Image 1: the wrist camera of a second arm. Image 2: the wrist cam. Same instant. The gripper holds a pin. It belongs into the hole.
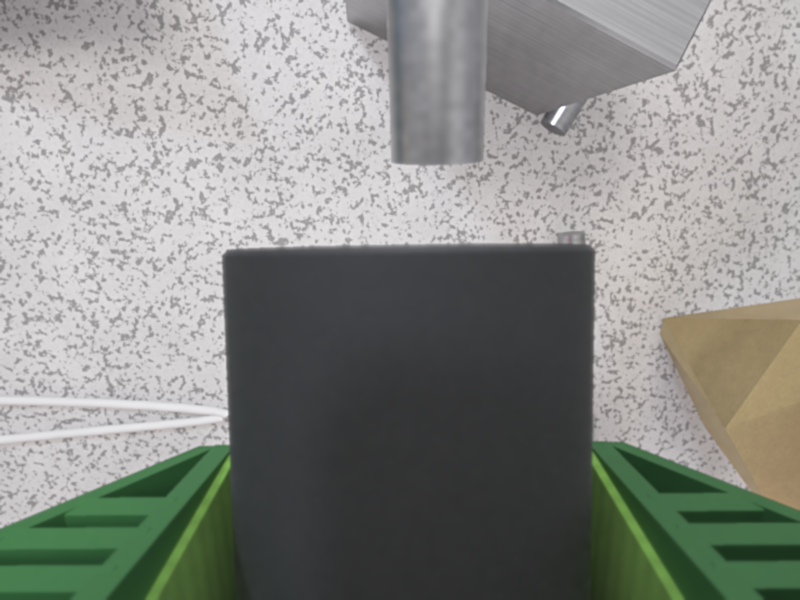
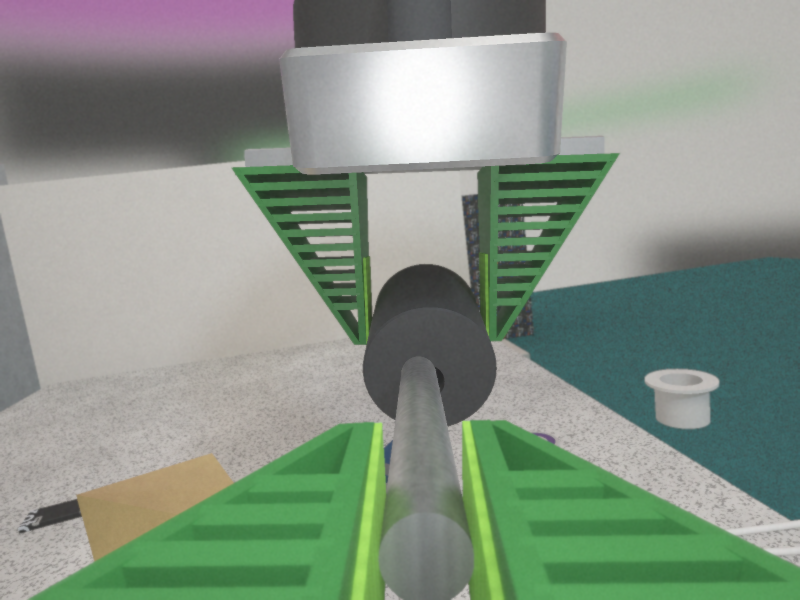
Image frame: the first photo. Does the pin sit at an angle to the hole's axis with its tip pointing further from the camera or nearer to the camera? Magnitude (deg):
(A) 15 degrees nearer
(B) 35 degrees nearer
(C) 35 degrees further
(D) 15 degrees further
D

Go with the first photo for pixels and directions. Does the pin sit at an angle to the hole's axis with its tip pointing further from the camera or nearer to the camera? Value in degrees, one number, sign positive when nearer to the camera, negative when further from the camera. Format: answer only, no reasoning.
-15

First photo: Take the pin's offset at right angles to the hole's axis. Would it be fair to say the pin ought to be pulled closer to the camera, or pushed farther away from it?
pushed

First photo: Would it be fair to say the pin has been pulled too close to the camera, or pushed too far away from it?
pulled
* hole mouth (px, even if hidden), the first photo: x=418, y=248
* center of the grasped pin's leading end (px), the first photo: x=437, y=161
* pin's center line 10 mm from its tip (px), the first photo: x=436, y=42
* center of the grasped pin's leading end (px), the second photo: x=418, y=373
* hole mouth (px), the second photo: x=425, y=382
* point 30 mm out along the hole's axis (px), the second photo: x=428, y=448
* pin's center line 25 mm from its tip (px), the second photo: x=419, y=399
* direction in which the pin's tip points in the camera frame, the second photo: [0.03, -0.05, 1.00]
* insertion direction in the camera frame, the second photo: [0.02, -0.30, 0.95]
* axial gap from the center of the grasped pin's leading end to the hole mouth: 8.0 mm
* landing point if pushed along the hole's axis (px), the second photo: x=418, y=359
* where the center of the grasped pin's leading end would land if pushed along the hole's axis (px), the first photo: x=437, y=247

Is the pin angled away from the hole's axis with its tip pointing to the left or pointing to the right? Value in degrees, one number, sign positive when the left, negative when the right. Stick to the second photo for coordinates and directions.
0

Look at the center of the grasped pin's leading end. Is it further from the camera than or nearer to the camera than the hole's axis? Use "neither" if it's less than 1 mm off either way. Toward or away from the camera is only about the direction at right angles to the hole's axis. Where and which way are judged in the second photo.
nearer

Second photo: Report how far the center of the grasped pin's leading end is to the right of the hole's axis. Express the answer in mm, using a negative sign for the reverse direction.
-1.6
